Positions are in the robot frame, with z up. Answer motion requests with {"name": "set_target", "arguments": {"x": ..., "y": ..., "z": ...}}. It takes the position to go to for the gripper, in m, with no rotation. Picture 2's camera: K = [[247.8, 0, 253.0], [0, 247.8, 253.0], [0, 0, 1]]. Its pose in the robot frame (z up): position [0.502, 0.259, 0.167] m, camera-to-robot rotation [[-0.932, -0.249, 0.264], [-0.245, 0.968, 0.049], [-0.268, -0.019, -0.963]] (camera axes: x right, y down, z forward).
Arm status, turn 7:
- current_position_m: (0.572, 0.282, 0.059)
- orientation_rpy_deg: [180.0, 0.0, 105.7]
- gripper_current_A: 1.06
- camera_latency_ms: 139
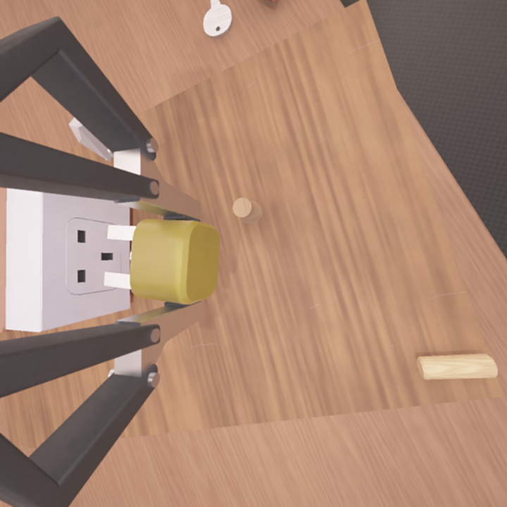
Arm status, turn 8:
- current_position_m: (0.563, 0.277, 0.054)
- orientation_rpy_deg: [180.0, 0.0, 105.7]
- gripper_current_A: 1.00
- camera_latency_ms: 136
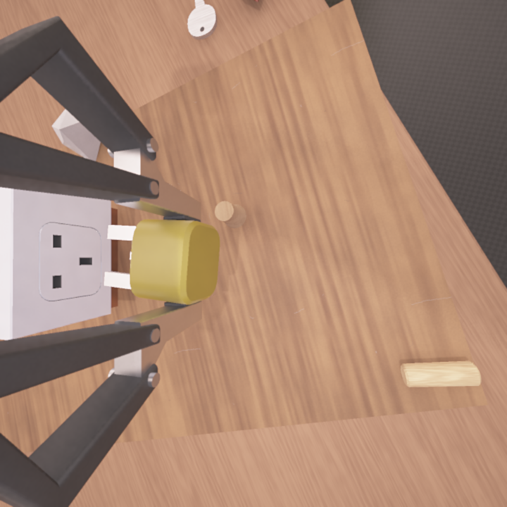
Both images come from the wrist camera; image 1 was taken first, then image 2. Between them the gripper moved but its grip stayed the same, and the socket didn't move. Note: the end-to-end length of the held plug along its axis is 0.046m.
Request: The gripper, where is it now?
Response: (0.563, 0.277, 0.054)
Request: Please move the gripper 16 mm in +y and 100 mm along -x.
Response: {"name": "set_target", "arguments": {"x": 0.463, "y": 0.293, "z": 0.054}}
